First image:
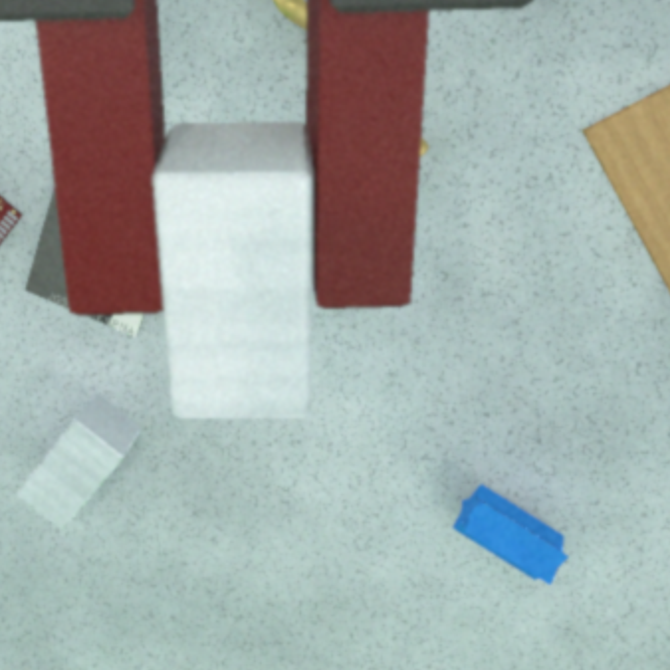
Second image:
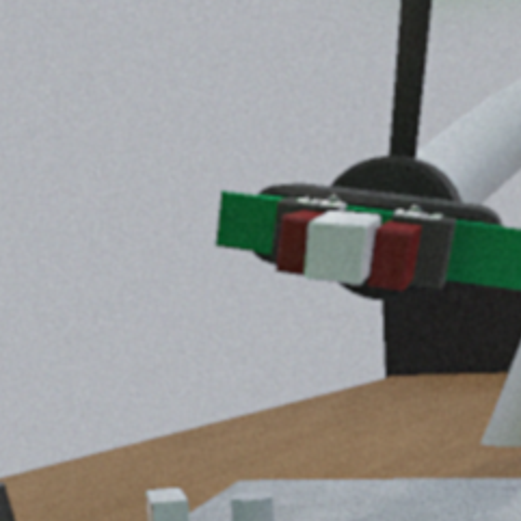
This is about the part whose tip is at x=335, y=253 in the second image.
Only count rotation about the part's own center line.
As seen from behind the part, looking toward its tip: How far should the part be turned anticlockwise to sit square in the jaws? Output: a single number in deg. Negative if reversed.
3

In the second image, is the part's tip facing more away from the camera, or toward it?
Toward
